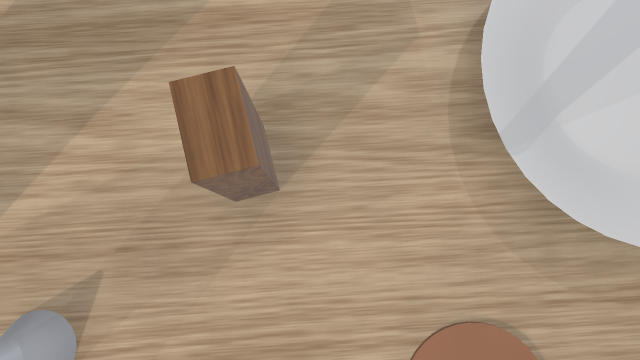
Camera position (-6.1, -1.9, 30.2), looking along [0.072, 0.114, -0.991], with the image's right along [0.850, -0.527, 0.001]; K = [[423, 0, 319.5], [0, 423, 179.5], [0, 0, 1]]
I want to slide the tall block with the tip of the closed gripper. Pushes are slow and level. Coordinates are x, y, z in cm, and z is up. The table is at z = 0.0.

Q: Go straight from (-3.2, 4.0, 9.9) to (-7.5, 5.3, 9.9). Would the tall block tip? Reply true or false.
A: true
